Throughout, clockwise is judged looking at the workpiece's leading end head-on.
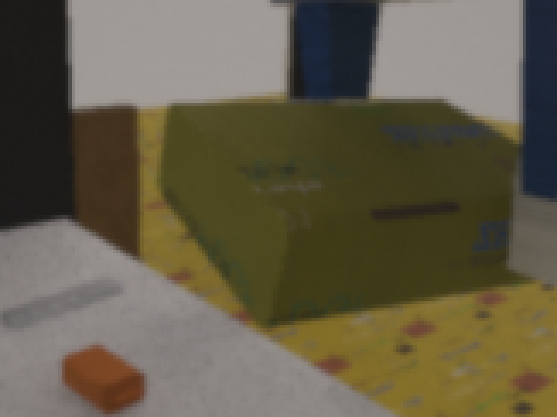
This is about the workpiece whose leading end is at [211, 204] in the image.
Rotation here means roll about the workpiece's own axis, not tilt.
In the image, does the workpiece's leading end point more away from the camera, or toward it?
toward

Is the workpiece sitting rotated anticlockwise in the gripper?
no

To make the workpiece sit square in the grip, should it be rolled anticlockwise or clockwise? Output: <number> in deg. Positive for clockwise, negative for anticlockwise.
-18.4
